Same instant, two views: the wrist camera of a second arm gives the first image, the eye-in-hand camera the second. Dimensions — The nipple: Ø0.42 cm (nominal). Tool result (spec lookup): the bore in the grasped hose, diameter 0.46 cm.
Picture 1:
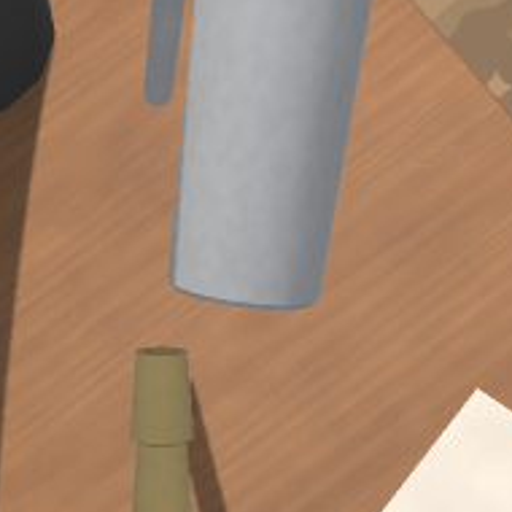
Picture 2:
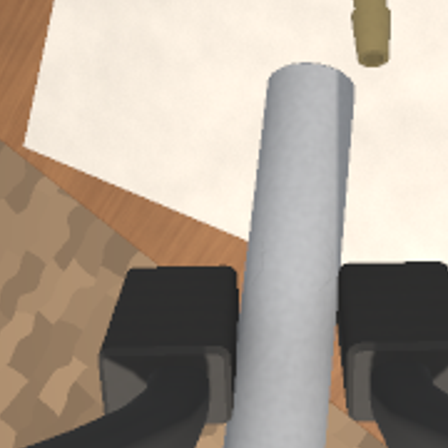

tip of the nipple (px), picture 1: (161, 351)
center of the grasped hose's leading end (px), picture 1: (242, 293)
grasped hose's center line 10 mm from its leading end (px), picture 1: (271, 83)
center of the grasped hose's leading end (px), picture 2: (311, 84)
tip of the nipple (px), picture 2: (373, 58)
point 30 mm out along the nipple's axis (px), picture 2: (390, 342)
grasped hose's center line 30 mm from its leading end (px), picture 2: (281, 380)
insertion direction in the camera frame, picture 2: [-0.01, -0.93, 0.36]
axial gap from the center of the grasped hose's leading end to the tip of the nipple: 4 mm
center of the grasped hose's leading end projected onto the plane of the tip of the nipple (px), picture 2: (310, 50)
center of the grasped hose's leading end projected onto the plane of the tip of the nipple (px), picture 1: (240, 366)
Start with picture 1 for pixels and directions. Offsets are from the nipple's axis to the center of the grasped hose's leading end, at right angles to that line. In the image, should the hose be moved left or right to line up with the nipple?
Left
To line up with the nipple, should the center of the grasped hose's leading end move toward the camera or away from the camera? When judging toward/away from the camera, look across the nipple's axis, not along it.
away
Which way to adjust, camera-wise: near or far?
Far.
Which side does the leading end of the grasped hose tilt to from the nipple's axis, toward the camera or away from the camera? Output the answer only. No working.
away
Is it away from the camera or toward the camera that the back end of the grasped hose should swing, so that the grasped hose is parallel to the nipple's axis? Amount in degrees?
away, 3.2 degrees
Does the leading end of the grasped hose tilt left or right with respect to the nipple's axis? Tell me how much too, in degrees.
left, 6.0 degrees
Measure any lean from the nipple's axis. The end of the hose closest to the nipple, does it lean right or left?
It leans left.
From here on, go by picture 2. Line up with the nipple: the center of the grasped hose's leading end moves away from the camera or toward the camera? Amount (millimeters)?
away, 2 mm
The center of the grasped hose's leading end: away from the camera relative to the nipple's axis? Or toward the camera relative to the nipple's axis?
toward
